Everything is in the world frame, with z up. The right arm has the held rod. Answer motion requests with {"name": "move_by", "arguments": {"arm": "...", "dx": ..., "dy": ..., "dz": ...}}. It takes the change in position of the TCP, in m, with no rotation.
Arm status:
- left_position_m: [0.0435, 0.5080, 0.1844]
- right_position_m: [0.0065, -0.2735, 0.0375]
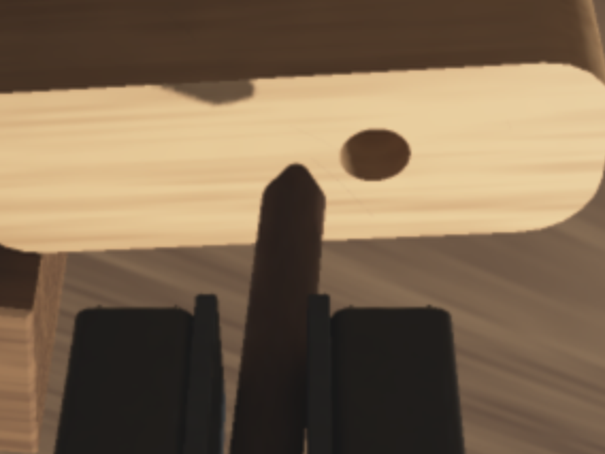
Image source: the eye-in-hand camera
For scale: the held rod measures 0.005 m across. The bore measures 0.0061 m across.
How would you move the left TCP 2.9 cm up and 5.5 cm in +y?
{"name": "move_by", "arguments": {"arm": "left", "dx": 0.0000, "dy": 0.0550, "dz": 0.0290}}

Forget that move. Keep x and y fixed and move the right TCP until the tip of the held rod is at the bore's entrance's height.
{"name": "move_by", "arguments": {"arm": "right", "dx": 0.0000, "dy": 0.0000, "dz": -0.0069}}
